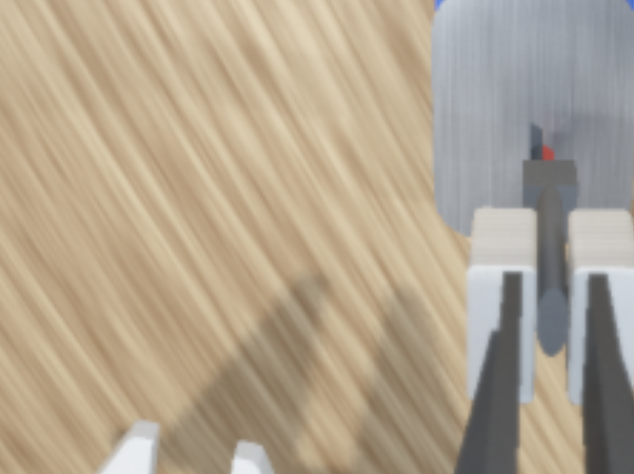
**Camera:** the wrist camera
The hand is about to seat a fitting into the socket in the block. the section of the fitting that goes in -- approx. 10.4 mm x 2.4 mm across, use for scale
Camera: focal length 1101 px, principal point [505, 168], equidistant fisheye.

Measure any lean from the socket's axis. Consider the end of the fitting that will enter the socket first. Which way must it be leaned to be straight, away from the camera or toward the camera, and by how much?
Away from the camera, 3°
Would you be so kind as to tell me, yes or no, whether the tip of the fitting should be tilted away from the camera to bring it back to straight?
Yes
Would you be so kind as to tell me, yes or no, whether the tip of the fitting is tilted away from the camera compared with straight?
No
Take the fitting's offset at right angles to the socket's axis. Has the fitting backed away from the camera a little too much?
Yes
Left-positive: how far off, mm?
-2.6 mm
